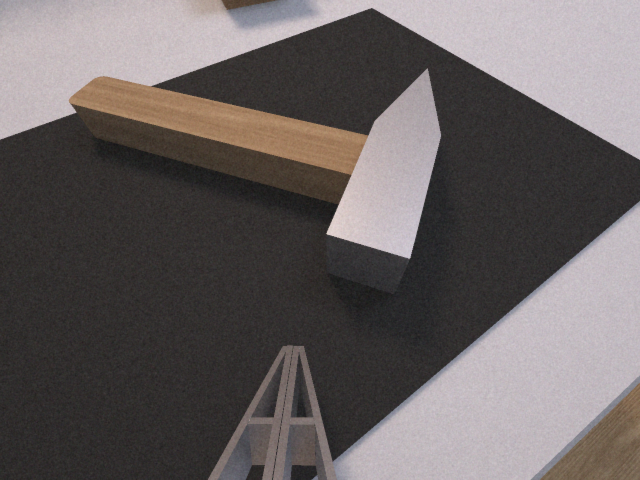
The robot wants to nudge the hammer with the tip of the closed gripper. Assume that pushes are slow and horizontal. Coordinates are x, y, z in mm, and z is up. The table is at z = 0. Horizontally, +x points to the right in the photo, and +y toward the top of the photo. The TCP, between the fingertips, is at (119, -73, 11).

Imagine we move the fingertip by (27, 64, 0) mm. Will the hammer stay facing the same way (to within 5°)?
Yes

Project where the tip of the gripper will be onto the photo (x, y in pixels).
(365, 201)

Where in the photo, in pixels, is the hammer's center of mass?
(374, 176)

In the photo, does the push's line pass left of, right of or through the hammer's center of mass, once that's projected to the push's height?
Through it
